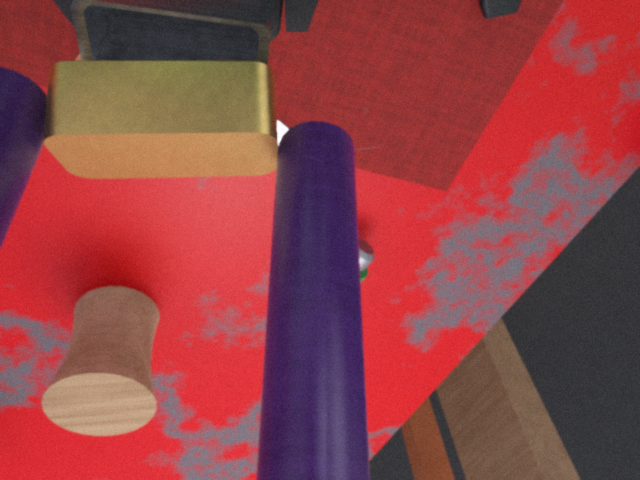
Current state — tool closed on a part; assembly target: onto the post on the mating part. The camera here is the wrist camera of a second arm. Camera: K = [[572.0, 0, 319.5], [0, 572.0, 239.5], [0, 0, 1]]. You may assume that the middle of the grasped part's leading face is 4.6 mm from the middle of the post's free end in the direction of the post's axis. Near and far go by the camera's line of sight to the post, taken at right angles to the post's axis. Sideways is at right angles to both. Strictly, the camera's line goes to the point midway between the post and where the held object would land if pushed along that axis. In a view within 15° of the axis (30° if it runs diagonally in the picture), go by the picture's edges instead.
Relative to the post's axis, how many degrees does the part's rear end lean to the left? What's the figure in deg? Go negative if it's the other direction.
-11

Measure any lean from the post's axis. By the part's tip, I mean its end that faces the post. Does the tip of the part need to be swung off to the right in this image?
Yes.

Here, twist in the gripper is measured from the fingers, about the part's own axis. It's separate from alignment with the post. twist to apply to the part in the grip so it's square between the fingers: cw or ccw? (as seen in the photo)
cw

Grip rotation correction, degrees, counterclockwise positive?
-6°

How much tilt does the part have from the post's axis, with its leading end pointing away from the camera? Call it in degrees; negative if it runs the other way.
-18

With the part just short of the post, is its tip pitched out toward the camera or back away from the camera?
Out toward the camera

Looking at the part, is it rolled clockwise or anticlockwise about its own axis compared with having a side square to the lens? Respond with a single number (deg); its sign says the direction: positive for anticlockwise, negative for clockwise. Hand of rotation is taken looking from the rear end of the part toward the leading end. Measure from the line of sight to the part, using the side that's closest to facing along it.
9

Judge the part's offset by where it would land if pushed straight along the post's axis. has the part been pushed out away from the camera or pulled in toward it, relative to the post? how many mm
pushed out away from the camera, 4.8 mm

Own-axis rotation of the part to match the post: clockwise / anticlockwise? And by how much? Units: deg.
Clockwise, 4°

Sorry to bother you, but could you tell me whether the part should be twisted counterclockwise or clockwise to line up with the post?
Clockwise
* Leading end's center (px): (169, 89)
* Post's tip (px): (174, 49)
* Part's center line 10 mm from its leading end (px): (169, 142)
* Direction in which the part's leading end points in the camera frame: [-0.06, -0.97, 0.25]
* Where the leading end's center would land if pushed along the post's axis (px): (173, 72)
